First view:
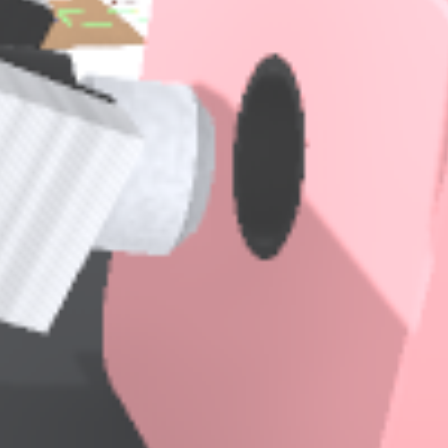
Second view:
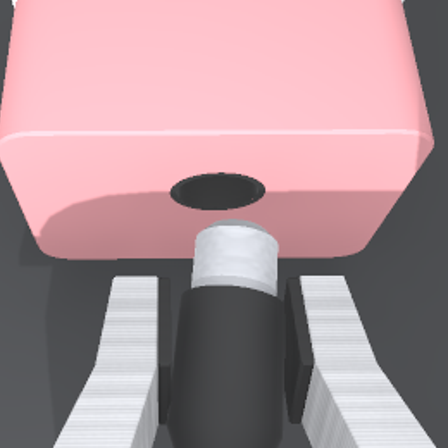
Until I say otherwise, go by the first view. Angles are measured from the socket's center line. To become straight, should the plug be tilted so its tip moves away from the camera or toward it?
It should be tilted so its tip moves away from the camera.

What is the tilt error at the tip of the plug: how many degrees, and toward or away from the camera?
5° toward the camera

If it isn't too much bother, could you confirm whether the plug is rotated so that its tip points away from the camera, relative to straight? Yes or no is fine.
No

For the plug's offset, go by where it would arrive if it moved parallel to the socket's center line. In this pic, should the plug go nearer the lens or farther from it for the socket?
Farther

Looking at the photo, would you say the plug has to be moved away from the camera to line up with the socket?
Yes

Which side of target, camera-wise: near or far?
Near.

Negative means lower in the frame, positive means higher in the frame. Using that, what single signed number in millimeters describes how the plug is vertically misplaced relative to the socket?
-1.4 mm

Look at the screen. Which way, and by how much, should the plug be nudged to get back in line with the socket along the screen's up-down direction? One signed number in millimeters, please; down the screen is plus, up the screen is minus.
-1.4 mm

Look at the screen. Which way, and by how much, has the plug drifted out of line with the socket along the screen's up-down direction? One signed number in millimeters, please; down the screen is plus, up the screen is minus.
+1.4 mm

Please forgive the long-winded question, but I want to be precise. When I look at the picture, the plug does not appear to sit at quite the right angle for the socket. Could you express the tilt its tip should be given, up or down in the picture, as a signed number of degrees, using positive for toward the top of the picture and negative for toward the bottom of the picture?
+6°

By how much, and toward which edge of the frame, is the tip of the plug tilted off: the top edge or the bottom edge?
6° toward the bottom edge
